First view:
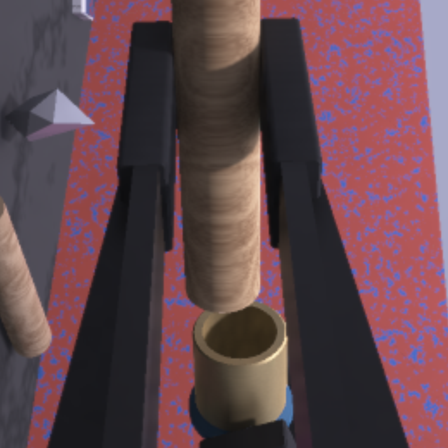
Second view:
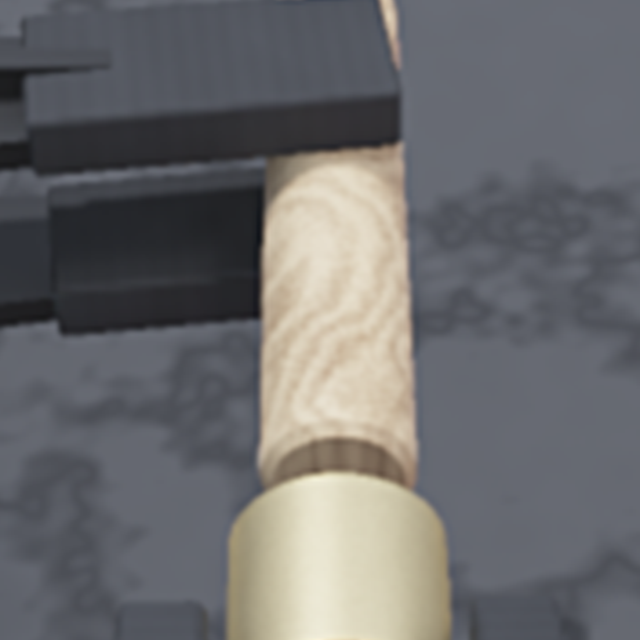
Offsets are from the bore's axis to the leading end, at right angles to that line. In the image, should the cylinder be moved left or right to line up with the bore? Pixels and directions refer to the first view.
Right
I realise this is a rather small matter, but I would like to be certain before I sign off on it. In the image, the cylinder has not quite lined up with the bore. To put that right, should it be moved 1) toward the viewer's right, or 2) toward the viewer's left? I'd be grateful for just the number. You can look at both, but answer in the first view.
1
